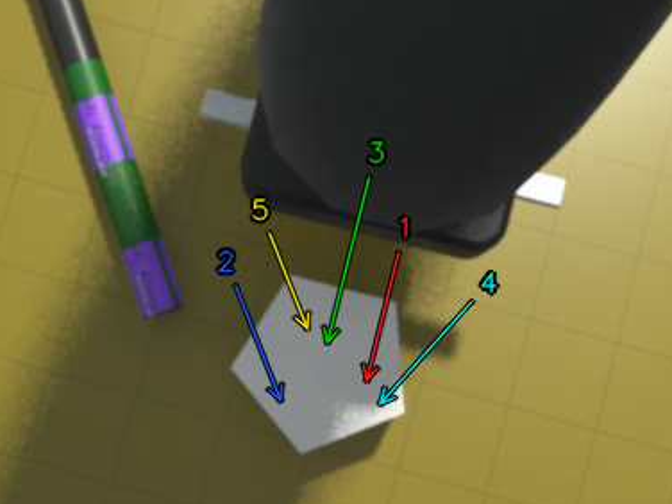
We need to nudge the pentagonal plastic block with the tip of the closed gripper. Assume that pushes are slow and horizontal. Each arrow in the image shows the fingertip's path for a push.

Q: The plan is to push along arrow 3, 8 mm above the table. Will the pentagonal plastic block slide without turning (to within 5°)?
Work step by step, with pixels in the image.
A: The push goes from (369, 177) to (327, 342).
In the image, it goes mostly down.
The center of mass is at (322, 363).
The push's line passes through the center of mass.
Pushing down, through the center of mass, slides it with almost no turn.
Answer: Yes.
